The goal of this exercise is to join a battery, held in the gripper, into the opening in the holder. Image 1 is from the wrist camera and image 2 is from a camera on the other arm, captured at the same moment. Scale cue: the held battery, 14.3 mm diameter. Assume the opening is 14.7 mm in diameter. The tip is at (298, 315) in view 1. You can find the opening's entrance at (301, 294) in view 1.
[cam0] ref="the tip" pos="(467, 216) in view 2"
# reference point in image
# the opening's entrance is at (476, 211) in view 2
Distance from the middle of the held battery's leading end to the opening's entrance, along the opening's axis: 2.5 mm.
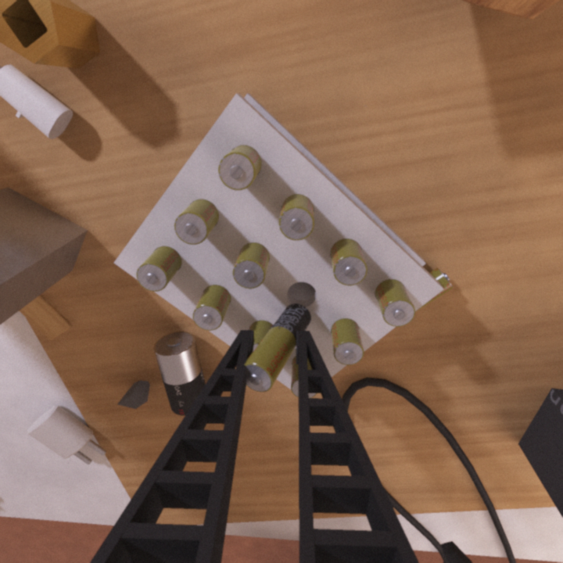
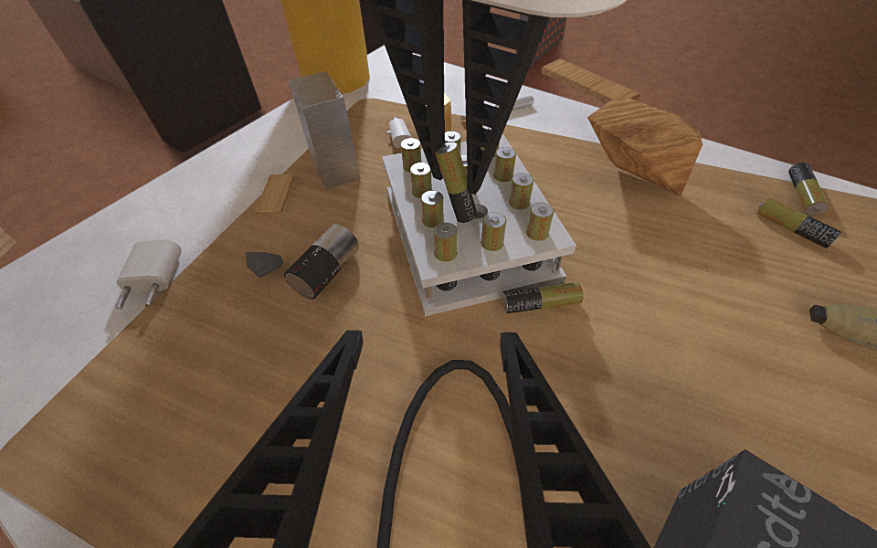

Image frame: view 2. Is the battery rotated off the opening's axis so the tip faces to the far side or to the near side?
near side
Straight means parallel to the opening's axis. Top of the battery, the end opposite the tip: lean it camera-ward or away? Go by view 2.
Camera-ward
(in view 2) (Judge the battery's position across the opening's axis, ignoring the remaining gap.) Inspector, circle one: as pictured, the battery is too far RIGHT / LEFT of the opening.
Left
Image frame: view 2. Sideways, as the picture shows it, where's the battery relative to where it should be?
Too far left
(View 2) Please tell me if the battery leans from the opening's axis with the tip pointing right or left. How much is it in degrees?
right, 16°
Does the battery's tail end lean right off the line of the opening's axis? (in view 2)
no
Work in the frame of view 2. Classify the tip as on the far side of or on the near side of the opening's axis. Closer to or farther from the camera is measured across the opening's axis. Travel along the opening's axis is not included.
near side
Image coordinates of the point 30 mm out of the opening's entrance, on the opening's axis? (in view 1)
(300, 328)
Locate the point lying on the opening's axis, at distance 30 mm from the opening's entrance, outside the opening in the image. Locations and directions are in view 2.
(478, 175)
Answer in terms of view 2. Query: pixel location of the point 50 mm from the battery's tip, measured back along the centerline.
(446, 147)
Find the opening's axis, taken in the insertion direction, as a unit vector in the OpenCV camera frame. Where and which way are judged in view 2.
[0.03, 0.64, 0.77]
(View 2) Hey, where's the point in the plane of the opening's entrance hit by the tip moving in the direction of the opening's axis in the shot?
(466, 219)
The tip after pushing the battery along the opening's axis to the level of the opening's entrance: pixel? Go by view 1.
(298, 312)
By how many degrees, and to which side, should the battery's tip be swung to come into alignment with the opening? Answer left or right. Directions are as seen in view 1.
18 degrees, left
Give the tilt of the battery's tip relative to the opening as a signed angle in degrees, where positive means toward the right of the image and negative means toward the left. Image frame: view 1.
+18°
